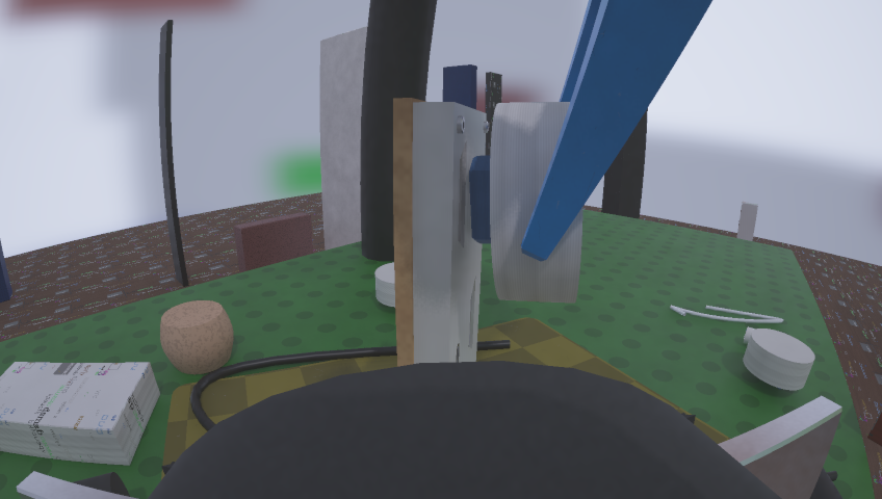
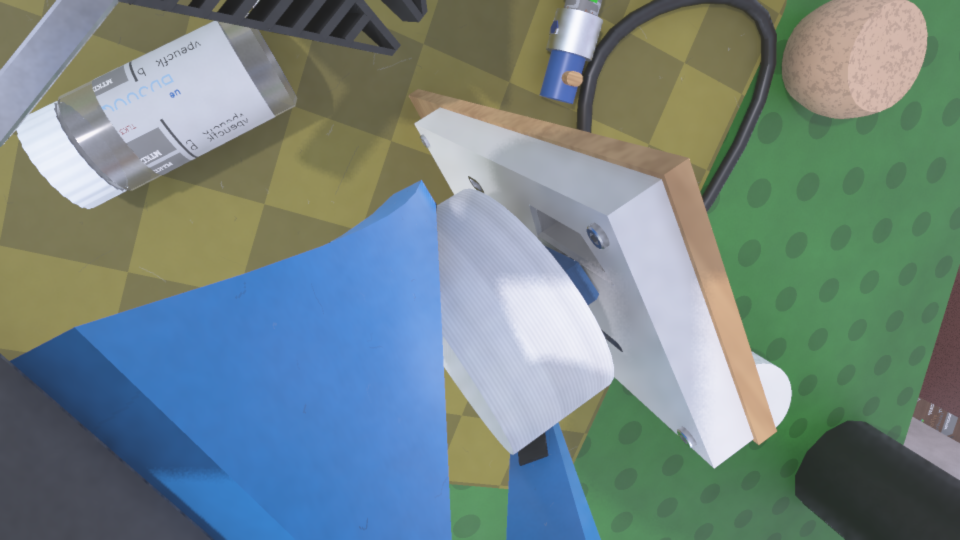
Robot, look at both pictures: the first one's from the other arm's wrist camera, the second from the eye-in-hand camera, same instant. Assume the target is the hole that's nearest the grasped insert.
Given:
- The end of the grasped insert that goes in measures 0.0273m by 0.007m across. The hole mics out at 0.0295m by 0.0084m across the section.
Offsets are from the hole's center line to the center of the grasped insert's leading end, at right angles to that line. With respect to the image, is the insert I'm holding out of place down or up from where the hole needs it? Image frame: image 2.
down
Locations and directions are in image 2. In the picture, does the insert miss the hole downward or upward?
It misses downward in the picture.
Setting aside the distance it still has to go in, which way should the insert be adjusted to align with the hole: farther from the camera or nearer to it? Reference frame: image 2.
Nearer
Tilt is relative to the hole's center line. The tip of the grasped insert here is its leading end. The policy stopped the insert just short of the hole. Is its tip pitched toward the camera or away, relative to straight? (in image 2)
Its tip is pitched away from the camera.
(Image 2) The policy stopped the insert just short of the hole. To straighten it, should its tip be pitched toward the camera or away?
Its tip should be pitched toward the camera.
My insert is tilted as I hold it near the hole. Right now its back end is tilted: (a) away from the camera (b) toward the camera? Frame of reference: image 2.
b
